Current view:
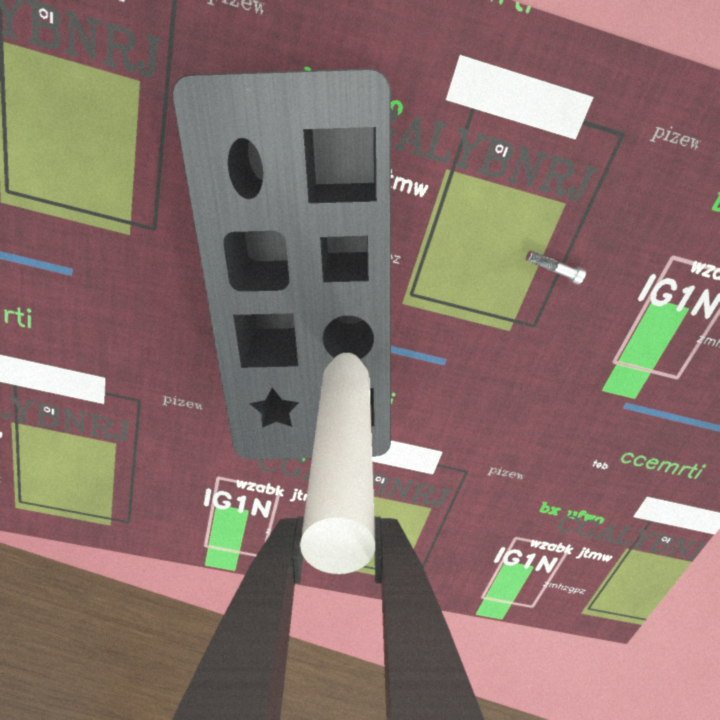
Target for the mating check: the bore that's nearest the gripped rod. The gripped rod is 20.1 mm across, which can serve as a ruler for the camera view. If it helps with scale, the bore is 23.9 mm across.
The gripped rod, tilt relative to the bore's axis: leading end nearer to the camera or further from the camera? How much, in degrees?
2.3° further
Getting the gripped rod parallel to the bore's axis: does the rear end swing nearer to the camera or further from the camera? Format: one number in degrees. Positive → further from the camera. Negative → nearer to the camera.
2.3
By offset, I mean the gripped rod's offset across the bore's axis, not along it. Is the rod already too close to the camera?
No
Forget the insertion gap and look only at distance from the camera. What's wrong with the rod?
Too far from the camera.
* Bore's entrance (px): (348, 339)
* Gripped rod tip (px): (346, 366)
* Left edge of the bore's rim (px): (322, 338)
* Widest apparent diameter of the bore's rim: 52 px
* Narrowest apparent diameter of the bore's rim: 46 px
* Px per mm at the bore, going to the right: 2.2
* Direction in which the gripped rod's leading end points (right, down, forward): [0.00, -0.43, 0.90]
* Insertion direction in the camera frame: [0.00, -0.47, 0.88]
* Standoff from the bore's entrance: 0.97 cm
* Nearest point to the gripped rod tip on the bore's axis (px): (347, 348)
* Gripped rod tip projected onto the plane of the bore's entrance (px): (347, 356)
